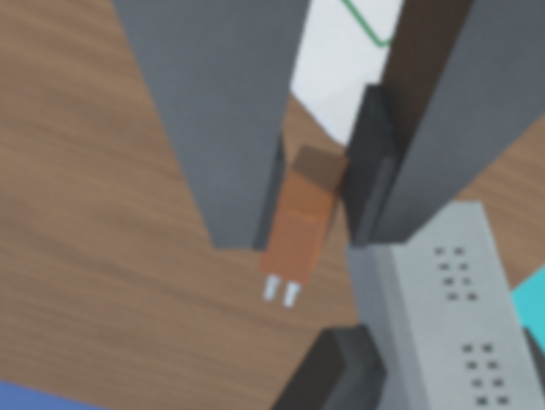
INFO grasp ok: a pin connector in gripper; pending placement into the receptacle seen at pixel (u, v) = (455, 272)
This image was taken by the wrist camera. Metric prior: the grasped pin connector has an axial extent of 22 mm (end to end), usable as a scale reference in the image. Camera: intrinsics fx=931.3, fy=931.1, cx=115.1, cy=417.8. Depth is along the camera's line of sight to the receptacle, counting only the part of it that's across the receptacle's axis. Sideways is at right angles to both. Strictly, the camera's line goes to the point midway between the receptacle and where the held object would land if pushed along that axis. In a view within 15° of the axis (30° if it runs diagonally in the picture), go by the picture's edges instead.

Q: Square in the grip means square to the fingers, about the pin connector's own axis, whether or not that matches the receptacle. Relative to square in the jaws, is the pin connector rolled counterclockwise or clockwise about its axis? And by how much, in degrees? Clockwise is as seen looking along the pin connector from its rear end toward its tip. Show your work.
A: Across its tip, its midline runs from [276, 273] to [301, 282]
Square in the fingers, that would run from [275, 278] to [302, 277]
So it's rolled about 26° clockwise
So: 26° clockwise
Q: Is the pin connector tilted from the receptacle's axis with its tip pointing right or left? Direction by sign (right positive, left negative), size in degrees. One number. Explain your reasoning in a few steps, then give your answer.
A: Tip at [289, 277]
20 mm back along its center line: [309, 191]
If it were straight, that would be at [315, 192]
The difference has a component of 5.9 px left
At about 6.56 px/mm, that's 5.9 / 6.56 = 0.9 mm
Its rear end leans asin(0.9 / 20) = 3° that way, so its tip points right
So: 3
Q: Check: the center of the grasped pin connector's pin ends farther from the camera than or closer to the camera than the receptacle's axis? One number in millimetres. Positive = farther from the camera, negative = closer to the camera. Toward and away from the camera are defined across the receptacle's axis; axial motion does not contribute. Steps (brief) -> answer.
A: Tip at [289, 277], receptacle at [455, 272]
Gap along the axis ≈ 2.5 mm
Pushed straight in, it lands at [286, 287]
Its miss has a component of 72.5 px closer to the camera
Scale that way ≈ 4.28 px/mm
Offset = 72.5 / 4.28 = 16.9 mm
So: -16.9
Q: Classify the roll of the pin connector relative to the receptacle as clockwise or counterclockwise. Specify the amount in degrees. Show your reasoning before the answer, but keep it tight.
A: Across its tip, its midline runs from [276, 273] to [301, 282]
Matched to the receptacle, that would run from [275, 278] to [302, 277]
So it's rolled about 26° clockwise
So: 26° clockwise
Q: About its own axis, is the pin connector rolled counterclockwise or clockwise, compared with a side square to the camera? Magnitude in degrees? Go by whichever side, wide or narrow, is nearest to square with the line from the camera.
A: 9° clockwise
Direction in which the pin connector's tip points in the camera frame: [0.00, 0.53, 0.85]
